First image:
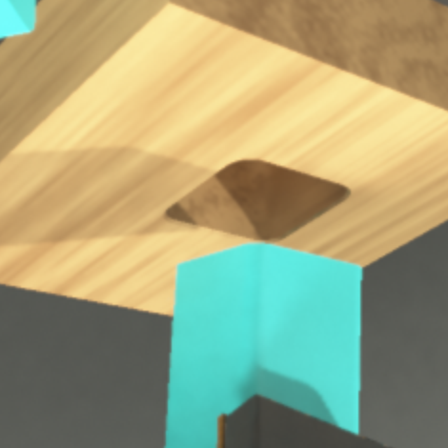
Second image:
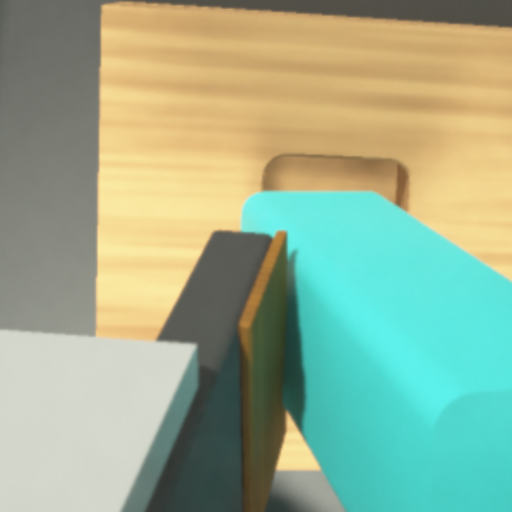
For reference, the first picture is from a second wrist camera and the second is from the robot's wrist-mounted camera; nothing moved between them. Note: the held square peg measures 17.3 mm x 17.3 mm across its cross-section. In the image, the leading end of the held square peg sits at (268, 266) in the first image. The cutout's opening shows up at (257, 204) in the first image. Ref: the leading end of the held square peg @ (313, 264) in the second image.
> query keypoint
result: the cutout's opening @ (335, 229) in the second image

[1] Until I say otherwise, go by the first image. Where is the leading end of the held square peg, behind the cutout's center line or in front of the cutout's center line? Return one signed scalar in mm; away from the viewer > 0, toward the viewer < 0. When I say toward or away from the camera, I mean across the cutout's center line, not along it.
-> -3

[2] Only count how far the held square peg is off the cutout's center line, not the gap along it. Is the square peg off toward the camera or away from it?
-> toward

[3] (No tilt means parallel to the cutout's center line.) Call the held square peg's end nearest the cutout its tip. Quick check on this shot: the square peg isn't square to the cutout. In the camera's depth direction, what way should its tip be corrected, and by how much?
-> Away from the camera, 10°

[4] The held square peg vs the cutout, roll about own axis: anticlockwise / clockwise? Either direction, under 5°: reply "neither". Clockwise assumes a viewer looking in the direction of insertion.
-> neither

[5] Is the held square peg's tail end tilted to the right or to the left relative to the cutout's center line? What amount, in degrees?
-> left, 8°

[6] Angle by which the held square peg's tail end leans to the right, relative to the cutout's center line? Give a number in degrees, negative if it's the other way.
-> -8

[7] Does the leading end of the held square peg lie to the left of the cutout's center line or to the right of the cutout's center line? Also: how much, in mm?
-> right, 1 mm

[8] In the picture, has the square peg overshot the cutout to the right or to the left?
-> It has overshot to the right.
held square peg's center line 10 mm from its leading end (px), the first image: (265, 348)
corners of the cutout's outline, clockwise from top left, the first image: (157, 218), (242, 156), (356, 190), (269, 246)
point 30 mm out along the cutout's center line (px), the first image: (279, 432)
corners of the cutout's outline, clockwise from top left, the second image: (265, 155), (411, 161), (402, 300), (259, 297)
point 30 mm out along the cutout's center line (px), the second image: (350, 303)
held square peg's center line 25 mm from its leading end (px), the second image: (379, 333)
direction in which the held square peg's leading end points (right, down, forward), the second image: [-0.37, -0.17, 0.91]
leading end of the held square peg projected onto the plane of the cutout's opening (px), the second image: (311, 242)
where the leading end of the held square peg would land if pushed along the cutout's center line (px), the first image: (260, 191)
